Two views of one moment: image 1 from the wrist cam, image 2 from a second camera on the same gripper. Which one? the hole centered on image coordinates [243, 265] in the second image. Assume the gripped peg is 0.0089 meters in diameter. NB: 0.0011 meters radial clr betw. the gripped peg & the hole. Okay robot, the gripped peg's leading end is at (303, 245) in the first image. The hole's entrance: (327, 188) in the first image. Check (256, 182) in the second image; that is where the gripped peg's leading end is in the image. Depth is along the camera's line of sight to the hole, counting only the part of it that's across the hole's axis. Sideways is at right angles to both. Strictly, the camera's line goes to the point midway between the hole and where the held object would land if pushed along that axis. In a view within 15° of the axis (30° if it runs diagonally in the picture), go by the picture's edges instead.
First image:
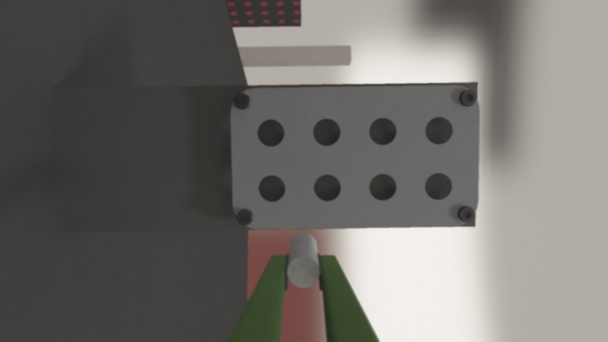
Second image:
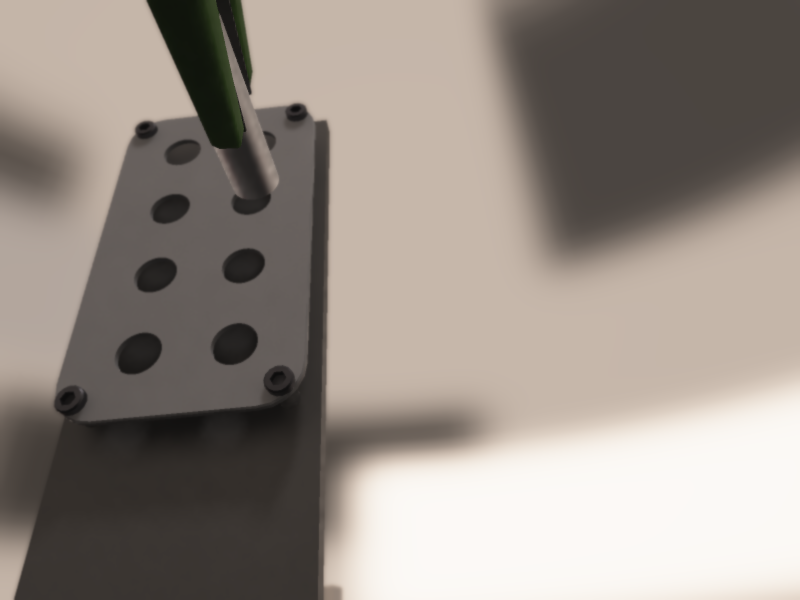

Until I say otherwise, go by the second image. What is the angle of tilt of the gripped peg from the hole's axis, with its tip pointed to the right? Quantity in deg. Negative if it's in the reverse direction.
0

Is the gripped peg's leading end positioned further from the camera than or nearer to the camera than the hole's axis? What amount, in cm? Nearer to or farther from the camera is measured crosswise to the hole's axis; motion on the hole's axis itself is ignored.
nearer, 1.5 cm

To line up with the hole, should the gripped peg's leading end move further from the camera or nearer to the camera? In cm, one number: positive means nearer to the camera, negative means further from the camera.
-1.5

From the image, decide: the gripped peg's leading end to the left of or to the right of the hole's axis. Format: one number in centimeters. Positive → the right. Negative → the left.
1.0

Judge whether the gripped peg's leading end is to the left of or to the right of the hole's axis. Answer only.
right

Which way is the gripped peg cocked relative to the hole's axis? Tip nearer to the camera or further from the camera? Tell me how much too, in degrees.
0°
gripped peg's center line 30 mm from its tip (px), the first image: (303, 269)
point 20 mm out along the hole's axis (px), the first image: (329, 194)
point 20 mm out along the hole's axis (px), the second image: (215, 212)
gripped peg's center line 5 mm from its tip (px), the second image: (248, 162)
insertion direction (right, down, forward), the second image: [0.09, 0.55, 0.83]
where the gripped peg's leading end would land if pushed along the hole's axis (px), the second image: (301, 291)
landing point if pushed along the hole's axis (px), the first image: (303, 224)

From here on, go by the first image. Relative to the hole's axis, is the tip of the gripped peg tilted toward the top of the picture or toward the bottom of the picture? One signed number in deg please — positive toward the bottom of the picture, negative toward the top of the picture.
0
